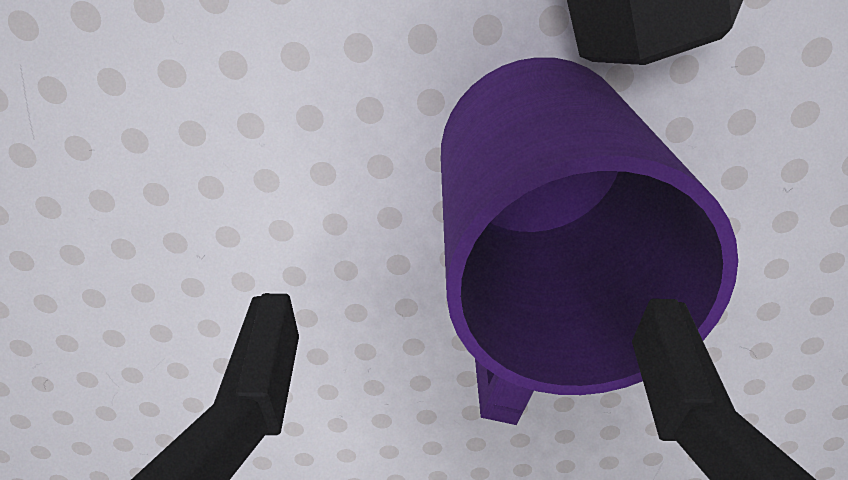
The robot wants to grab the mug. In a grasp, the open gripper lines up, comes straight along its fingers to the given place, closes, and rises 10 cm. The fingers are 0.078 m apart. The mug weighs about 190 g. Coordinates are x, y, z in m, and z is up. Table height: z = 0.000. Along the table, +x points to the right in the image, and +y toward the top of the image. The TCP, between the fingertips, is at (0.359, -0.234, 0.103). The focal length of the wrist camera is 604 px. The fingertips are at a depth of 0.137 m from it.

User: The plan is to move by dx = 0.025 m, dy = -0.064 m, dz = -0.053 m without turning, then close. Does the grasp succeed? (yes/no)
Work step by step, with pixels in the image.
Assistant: Open fingertips: (414, 370) and (634, 373)
Their height above the table: 0.050 m
Way in: clear.
The fingers overlap it by 0.020 m from their tips.
Width at the pads: 0.012 m
Once gripped, the pads press on it head-on.
Weight: about 190 g
Center of mass: (545, 216)
The pads can hold that.
Answer: yes
